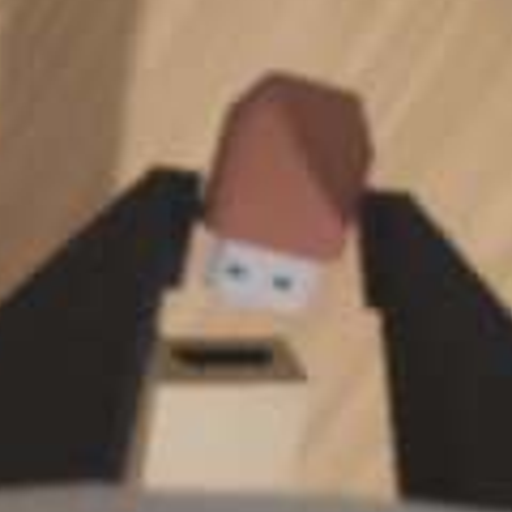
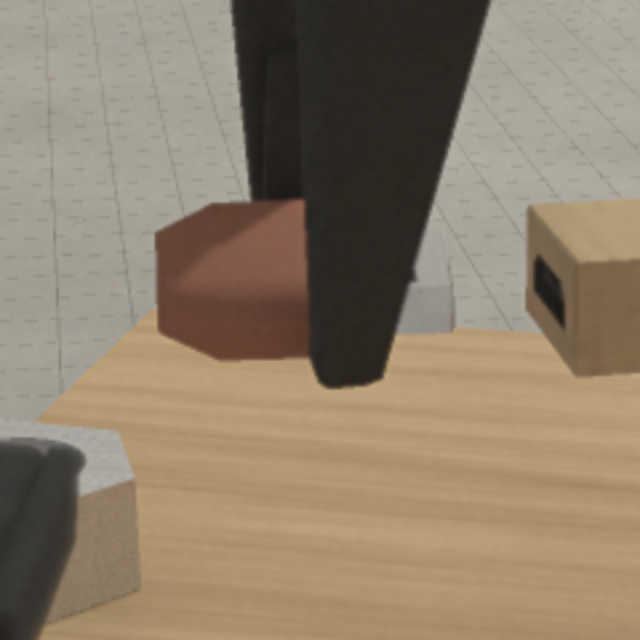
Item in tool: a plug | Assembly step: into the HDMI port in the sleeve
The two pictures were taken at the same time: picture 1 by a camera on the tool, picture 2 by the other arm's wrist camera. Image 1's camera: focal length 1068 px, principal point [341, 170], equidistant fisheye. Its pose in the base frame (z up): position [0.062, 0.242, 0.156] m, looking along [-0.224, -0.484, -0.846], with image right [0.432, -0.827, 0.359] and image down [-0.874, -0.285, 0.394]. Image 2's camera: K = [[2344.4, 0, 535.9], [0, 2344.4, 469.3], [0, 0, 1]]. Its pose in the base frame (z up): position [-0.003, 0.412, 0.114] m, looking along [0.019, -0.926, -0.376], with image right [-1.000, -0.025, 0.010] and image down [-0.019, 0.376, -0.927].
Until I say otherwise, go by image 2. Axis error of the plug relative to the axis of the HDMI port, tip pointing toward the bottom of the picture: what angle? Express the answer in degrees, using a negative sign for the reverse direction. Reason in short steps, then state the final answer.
Tip at [447, 274]
20 mm back along its center line: [253, 279]
If it were straight, that would be at [254, 286]
The difference has a component of 6.5 px toward the top of the picture
At about 9.84 px/mm, that's 6.5 / 9.84 = 0.7 mm
Its tail end leans asin(0.7 / 20) = 2° that way, so its tip points toward the bottom of the picture
Answer: 2
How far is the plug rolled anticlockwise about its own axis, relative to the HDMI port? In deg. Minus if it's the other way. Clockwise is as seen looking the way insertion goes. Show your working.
Across its tip, its midline runs from [447, 291] to [448, 256]
Matched to the HDMI port, that would run from [447, 295] to [447, 253]
So it's rolled about 20° clockwise
Answer: -20
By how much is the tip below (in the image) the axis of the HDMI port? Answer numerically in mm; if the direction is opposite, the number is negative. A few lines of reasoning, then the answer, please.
Tip at [447, 274], HDMI port at [548, 288]
Gap along the axis ≈ 10.5 mm
Pushed straight in, it lands at [546, 268]
Its miss has a component of 20.2 px toward the top of the picture
Scale that way ≈ 9.61 px/mm
Offset = 20.2 / 9.61 = 2.1 mm
Answer: -2.1
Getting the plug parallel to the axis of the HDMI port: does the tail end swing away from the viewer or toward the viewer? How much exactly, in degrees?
5° toward
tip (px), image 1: [251, 298]
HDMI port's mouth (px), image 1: [225, 358]
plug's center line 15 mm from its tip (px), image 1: [281, 195]
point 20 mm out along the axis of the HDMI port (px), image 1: [250, 226]
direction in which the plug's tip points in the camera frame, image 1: [-0.29, 0.91, 0.31]
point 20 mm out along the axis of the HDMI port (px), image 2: [359, 300]
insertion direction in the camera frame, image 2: [0.97, -0.08, 0.22]
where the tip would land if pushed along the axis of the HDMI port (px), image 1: [237, 365]
